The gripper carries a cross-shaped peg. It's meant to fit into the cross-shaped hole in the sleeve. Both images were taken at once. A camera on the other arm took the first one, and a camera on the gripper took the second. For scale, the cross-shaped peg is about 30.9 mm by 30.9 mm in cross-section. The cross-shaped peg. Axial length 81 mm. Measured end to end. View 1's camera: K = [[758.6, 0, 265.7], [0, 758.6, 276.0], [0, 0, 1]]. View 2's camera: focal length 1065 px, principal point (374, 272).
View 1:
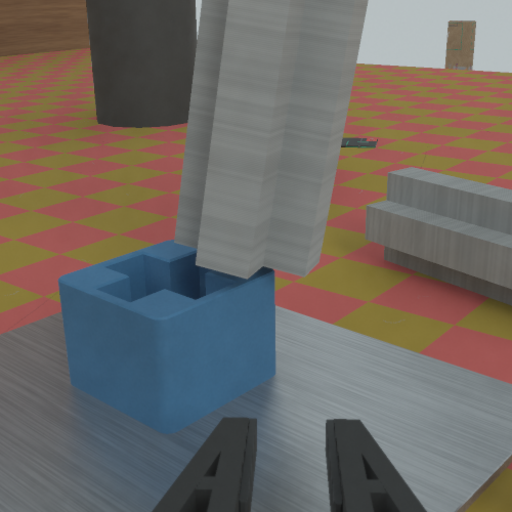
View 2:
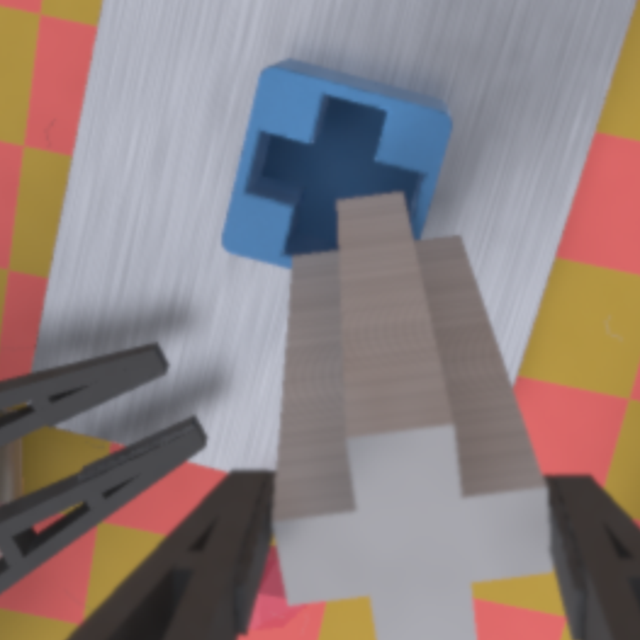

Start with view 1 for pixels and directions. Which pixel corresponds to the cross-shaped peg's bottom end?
(247, 252)
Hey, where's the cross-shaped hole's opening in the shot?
(167, 273)
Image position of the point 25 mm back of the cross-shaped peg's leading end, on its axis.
(263, 143)
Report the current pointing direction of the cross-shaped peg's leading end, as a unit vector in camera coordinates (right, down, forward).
[-0.15, 0.92, 0.35]
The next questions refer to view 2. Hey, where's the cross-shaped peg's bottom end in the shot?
(380, 275)
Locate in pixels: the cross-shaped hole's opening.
(334, 184)
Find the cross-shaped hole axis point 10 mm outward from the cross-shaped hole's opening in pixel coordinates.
(330, 193)
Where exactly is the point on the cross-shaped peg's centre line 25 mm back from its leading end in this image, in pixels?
(387, 333)
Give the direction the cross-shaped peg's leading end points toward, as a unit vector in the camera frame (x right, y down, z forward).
[-0.04, -0.38, 0.92]
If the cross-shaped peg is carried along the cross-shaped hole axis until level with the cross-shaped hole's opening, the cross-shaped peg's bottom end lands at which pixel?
(381, 269)
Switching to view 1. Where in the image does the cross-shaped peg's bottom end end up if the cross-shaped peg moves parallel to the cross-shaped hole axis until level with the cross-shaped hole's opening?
(247, 271)
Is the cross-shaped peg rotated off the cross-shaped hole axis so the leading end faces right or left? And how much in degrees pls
9° left
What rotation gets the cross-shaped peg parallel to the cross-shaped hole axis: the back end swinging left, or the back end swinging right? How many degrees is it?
9° left
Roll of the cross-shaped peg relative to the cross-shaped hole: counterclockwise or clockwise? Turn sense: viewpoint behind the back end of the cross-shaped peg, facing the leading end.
Counterclockwise
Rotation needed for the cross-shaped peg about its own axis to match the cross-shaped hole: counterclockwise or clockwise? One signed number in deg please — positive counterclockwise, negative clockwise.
-22
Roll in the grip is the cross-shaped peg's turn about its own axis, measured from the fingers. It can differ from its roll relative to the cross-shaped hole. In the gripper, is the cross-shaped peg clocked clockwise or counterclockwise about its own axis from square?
Counterclockwise
